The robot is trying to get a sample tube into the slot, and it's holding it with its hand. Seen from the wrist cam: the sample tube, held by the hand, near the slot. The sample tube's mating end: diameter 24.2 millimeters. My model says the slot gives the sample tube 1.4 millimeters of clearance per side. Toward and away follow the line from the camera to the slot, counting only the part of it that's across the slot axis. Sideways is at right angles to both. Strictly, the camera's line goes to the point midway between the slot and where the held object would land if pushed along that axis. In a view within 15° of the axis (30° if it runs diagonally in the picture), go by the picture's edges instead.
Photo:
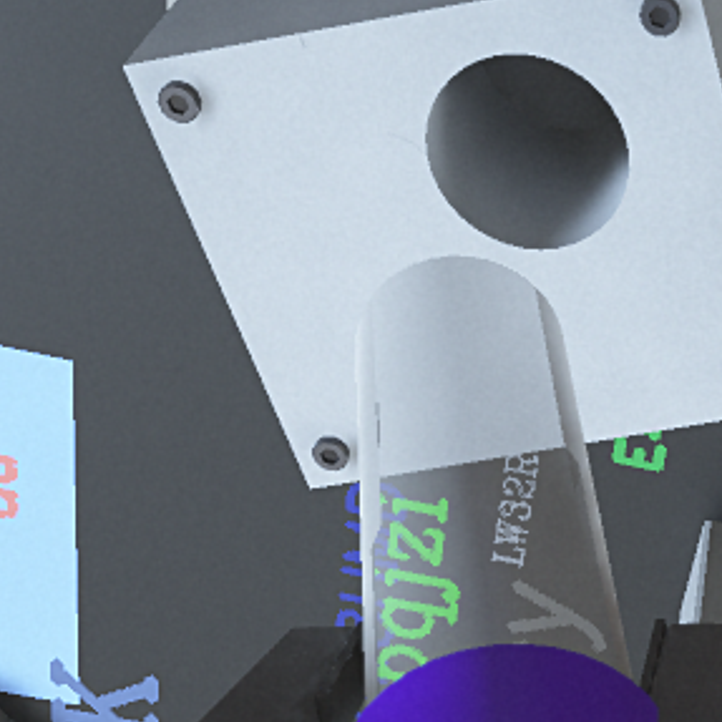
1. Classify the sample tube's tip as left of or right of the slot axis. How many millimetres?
0.2 mm left
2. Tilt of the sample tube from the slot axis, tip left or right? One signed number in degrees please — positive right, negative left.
-11
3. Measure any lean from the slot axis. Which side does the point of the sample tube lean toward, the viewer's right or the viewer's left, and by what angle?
The viewer's left, 11°
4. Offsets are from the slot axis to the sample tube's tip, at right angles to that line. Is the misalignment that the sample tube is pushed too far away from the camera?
Yes
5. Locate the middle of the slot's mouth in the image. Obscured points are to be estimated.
(528, 154)
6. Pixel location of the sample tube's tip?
(461, 347)
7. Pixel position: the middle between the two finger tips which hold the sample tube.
(515, 647)
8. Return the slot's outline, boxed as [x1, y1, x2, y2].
[425, 53, 628, 249]
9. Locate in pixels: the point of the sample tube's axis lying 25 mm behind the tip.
(473, 451)
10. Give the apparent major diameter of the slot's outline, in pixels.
213
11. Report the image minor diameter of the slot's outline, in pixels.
185
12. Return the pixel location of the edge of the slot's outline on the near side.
(559, 63)
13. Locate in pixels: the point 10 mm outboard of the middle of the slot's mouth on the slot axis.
(518, 184)
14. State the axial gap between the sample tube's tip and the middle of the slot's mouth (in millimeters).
43.1
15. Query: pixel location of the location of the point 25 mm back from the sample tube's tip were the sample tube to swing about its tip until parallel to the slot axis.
(425, 454)
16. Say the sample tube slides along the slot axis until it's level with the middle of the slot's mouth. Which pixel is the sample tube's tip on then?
(511, 200)
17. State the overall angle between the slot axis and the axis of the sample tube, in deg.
12
